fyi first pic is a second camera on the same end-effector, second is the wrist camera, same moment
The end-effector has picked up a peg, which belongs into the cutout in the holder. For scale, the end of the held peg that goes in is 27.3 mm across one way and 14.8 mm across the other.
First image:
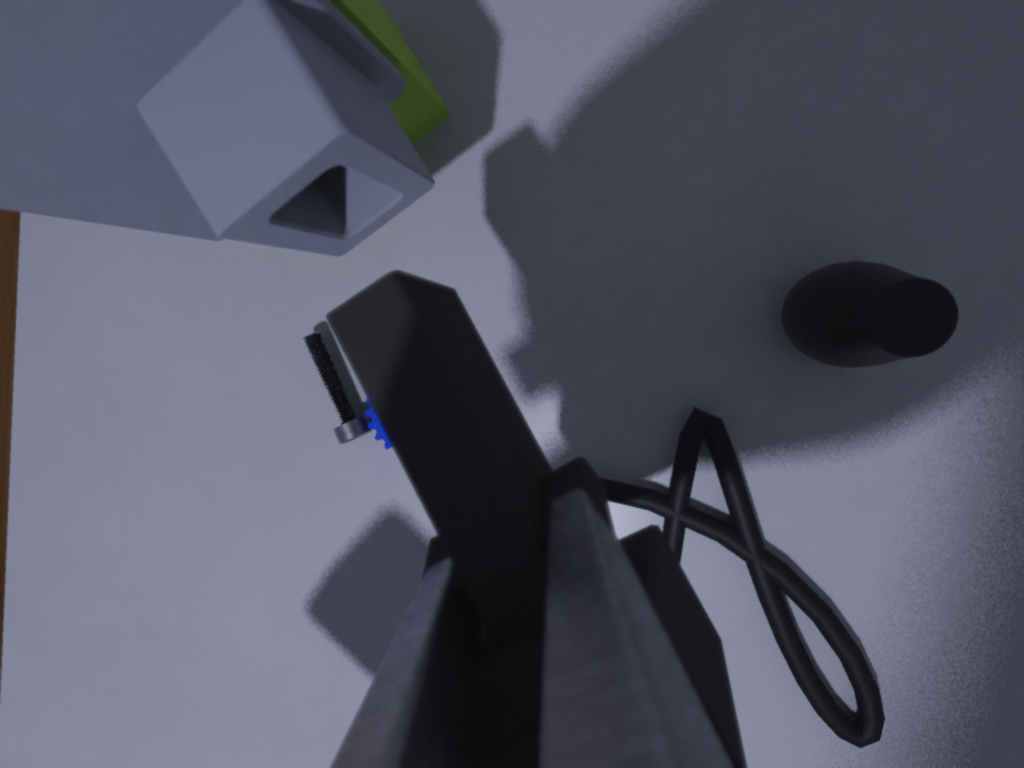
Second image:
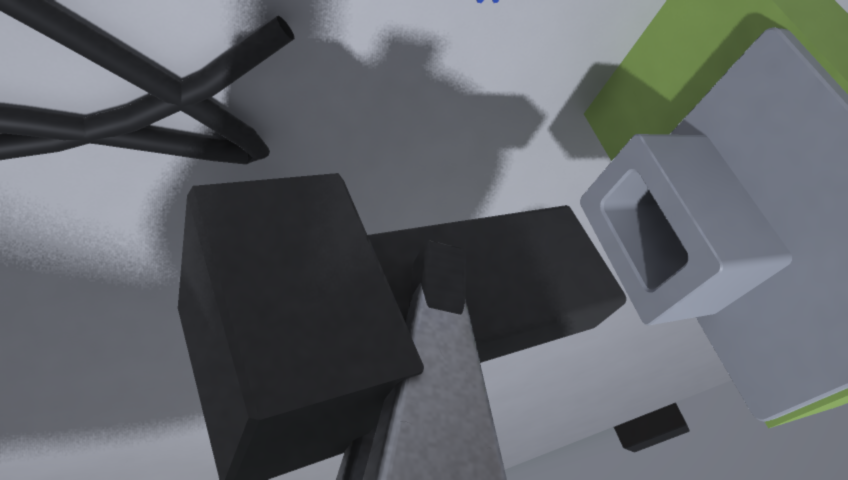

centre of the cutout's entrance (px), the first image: [342, 207]
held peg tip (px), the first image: [397, 302]
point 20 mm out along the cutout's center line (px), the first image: [397, 295]
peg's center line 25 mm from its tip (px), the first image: [461, 424]
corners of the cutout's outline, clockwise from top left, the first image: [267, 220], [335, 164], [403, 196], [348, 238]
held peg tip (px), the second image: [578, 266]
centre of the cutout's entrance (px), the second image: [640, 230]
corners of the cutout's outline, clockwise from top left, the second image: [633, 167], [689, 259], [648, 293], [599, 205]
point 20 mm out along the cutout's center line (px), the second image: [579, 234]
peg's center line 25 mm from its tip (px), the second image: [495, 285]
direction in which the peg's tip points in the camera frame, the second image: [0.85, -0.14, 0.51]
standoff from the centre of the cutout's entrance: 22.9 mm
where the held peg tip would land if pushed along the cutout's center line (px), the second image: [649, 258]
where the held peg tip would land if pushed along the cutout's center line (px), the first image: [330, 194]
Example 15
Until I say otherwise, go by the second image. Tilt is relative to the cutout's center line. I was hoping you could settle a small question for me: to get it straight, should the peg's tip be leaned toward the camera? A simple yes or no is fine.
Yes
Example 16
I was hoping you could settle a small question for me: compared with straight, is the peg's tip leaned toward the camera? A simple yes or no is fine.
No
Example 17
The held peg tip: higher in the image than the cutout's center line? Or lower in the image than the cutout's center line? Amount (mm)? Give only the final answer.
7.5 mm lower
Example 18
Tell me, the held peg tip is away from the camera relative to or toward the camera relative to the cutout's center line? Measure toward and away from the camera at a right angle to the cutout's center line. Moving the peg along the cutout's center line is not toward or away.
toward
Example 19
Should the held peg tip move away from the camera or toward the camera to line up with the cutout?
away
